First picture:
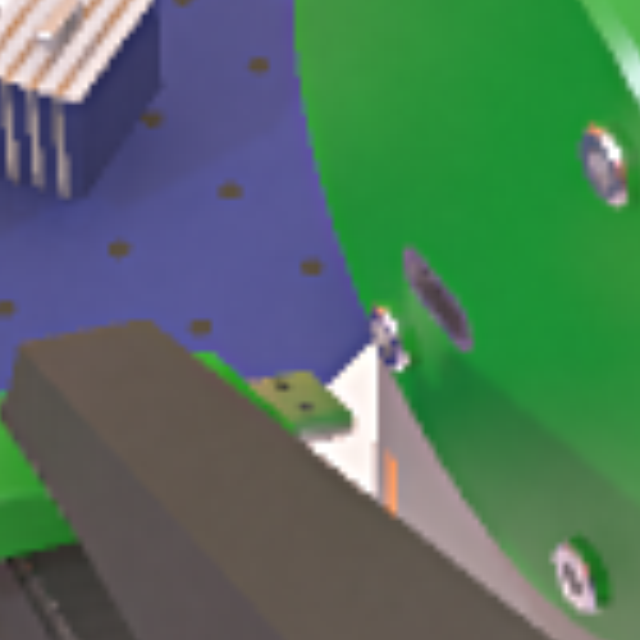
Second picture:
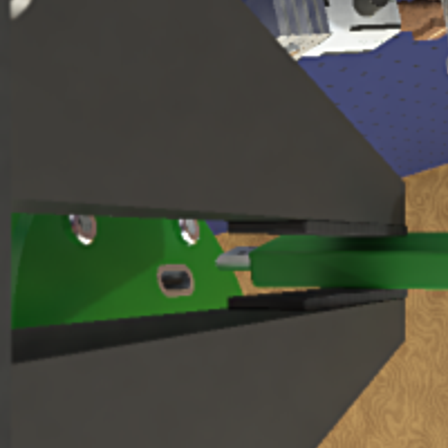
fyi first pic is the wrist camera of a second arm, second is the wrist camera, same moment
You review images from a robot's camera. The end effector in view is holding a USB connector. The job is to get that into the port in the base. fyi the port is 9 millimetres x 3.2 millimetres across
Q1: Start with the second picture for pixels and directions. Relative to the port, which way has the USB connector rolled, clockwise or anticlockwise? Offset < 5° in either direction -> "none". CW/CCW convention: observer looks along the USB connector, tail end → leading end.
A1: Anticlockwise

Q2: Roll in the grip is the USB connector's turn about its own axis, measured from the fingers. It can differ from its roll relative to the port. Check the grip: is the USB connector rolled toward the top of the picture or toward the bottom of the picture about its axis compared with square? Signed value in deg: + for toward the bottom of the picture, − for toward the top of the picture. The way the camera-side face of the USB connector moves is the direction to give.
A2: +13

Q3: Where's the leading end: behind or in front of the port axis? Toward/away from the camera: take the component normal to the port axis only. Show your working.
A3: The second picture: leading end at [228, 258], port at [175, 280]
The first picture: leading end at [329, 402], port at [437, 298]
Let g be the gap along the axis, d the offset away from the second picture's camera, and s the offset downward in the second picture
s ≈ -1.1 mm
In the second picture it looks 8.5 mm out along the axis: 0.86 g + 0.5 d = 8.5
In the first picture it looks 4.3 mm across the axis (down is positive): -0.69 d - 0.72 s = 4.3
Solving: g = 12.8 mm, d = -5.1 mm
Answer: In front

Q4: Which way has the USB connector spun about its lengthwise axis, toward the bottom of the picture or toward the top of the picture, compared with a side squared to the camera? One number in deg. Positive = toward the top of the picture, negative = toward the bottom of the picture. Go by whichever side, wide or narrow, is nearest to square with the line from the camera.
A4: -13
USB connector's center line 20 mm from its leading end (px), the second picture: [348, 259]
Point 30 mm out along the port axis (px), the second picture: [341, 235]
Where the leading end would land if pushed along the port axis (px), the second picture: [158, 277]
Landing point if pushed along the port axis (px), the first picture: [469, 343]
